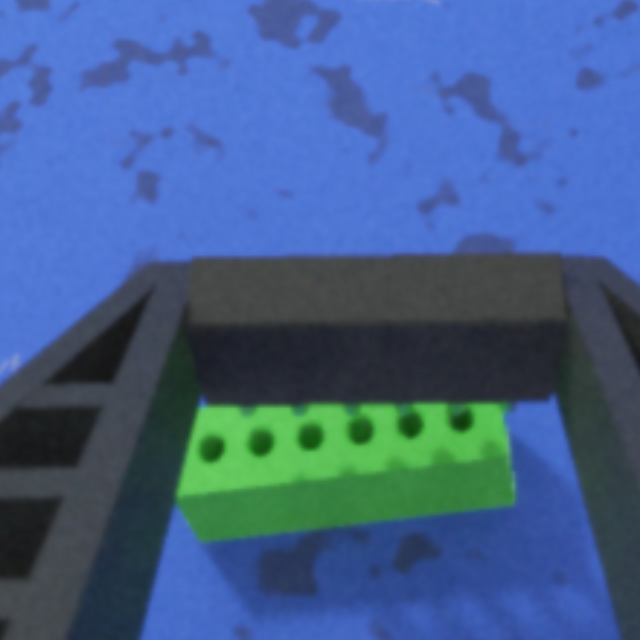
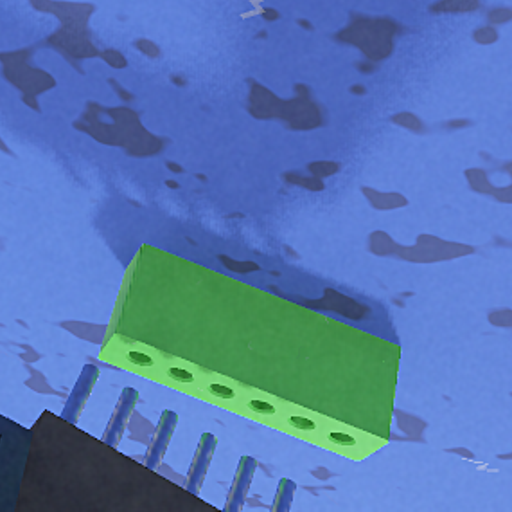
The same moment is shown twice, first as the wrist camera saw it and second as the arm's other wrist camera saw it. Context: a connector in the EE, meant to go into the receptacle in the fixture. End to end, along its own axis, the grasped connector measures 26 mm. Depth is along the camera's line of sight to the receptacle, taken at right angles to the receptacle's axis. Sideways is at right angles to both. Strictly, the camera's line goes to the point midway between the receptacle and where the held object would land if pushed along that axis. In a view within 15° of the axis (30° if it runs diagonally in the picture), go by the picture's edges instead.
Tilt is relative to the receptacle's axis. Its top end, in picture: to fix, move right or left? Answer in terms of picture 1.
left
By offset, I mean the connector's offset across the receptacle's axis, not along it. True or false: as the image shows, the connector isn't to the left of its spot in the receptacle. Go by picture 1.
True
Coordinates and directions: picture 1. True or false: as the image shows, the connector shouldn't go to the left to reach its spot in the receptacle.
False
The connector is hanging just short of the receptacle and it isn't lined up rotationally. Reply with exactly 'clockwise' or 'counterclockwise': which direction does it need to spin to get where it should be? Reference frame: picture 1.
counterclockwise
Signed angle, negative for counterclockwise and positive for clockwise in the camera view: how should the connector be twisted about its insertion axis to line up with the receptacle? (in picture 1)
-3°
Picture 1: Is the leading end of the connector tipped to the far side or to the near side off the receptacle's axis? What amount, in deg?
far side, 7°
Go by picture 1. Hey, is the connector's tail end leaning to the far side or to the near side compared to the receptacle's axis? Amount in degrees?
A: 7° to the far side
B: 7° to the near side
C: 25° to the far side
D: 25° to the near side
B
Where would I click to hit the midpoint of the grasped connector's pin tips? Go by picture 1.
(378, 404)
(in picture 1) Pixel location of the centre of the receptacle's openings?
(335, 432)
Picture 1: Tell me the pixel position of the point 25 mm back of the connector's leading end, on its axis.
(377, 295)
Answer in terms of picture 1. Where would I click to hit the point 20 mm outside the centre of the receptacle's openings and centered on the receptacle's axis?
(299, 336)
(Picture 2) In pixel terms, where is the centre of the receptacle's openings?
(241, 399)
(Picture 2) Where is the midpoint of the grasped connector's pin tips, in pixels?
(190, 426)
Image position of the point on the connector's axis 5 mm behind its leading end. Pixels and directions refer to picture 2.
(175, 465)
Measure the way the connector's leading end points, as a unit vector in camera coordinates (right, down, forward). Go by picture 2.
[0.36, -0.63, 0.69]
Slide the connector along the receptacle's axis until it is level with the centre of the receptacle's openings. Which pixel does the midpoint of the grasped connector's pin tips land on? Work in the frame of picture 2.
(201, 382)
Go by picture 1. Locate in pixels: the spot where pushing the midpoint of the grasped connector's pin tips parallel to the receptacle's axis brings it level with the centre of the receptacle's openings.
(385, 429)
